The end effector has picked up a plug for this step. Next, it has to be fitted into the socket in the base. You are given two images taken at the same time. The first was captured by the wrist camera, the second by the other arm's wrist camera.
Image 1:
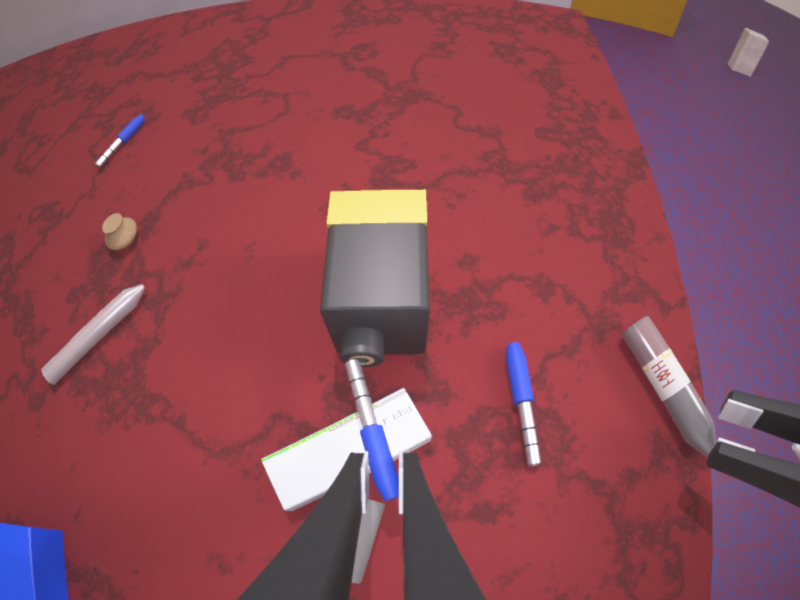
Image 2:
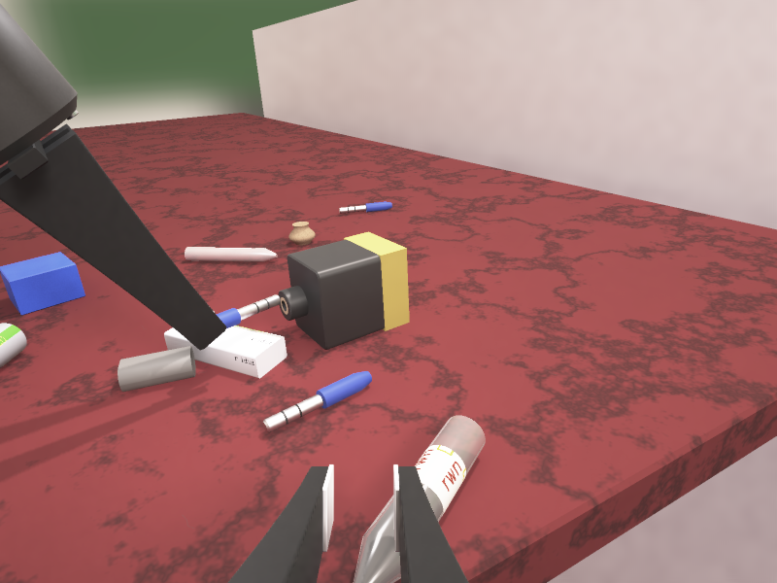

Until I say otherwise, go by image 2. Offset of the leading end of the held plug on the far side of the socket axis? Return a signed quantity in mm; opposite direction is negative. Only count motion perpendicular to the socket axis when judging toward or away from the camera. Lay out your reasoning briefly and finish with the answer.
Image 2: tip at (278, 299), socket at (284, 305)
Image 1: tip at (351, 361), socket at (361, 360)
Let g be the gap along the axis, d the offset away from image 2's camera, and s the offset downward in image 2
s ≈ -4.7 mm
In image 2 it looks 2.2 mm out along the axis: 0.95 g + 0.31 d = 2.2
In image 1 it looks -4.1 mm across the axis (right is positive): -0.85 d + 0.53 s = -4.1
Solving: g = 1.7 mm, d = 1.9 mm
Final answer: 1.9

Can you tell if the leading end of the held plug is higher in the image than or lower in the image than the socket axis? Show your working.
Tip at (278, 299), socket at (284, 305)
Gap along the axis ≈ 1.8 mm
Pushed straight in, it lands at (280, 298)
Its miss has a component of 7.9 px toward the top of the picture
Scale that way ≈ 1.68 px/mm
Offset = 7.9 / 1.68 = 4.7 mm
Final answer: Higher

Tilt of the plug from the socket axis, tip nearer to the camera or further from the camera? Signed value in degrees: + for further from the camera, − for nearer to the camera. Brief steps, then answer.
If it were straight, the plug would be seen about 72° from end-on
It's seen about 55° from end-on
Its tail end leans 72 - 55 = 17° nearer to the camera, so its tip points further from the camera
Final answer: 17

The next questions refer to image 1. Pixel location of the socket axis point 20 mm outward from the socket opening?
(360, 406)

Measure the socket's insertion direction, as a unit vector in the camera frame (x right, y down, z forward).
[0.00, -0.88, 0.47]

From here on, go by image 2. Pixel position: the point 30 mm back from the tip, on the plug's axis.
(235, 316)

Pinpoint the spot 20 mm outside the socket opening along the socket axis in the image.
(252, 315)

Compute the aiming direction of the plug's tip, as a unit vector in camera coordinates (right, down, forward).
[0.63, -0.28, 0.72]

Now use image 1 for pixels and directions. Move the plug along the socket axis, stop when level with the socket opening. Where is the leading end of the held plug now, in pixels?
(351, 357)

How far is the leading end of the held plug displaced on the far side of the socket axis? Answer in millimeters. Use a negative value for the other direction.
-3.0
